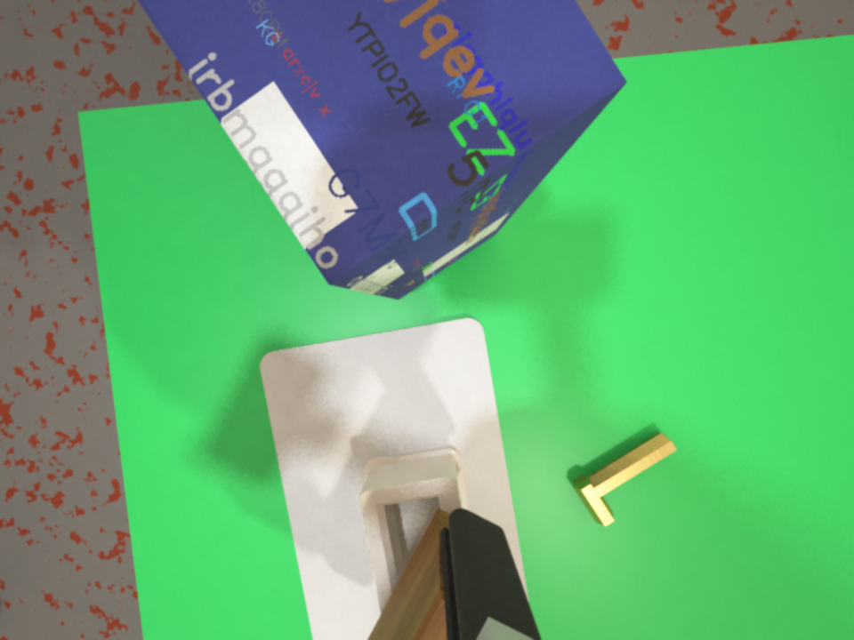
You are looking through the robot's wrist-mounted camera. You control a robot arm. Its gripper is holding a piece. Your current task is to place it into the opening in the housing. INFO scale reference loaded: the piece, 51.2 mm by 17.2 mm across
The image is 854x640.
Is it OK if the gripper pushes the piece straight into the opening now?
No. Turn the piece 37 degrees anticlockwise, as seen from its tail end. Then push it straight in.

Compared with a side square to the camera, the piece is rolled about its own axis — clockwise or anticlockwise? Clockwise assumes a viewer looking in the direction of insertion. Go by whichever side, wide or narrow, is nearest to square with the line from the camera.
Clockwise
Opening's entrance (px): [424, 583]
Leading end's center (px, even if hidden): [424, 588]
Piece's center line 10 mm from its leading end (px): [423, 621]
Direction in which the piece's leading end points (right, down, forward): [0.02, -0.04, 1.00]
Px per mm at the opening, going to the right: 3.1
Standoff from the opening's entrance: 1.7 mm
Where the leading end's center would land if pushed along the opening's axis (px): [424, 583]
